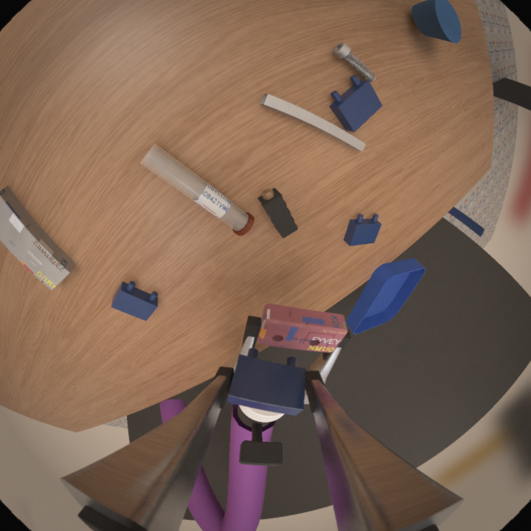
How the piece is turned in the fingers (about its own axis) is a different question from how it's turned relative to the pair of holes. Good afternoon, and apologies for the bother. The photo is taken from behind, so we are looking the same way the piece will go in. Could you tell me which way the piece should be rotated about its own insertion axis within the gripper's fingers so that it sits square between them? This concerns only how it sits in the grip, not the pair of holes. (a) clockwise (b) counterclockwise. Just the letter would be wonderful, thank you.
b
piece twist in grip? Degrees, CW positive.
+11°
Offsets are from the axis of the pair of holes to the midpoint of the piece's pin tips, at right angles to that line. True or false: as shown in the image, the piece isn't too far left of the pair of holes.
False
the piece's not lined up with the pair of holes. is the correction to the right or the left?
to the right
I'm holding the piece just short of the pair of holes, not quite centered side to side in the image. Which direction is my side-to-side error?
Leftward.
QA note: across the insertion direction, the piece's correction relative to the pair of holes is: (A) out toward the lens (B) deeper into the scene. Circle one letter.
A
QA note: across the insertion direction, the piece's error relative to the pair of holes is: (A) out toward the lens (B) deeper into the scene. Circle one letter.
B
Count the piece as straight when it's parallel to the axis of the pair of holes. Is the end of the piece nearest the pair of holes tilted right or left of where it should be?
right
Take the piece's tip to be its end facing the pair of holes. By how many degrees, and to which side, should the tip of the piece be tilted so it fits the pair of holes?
5° to the left
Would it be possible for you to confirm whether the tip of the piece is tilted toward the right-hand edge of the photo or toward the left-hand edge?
It is tilted toward the right-hand edge.
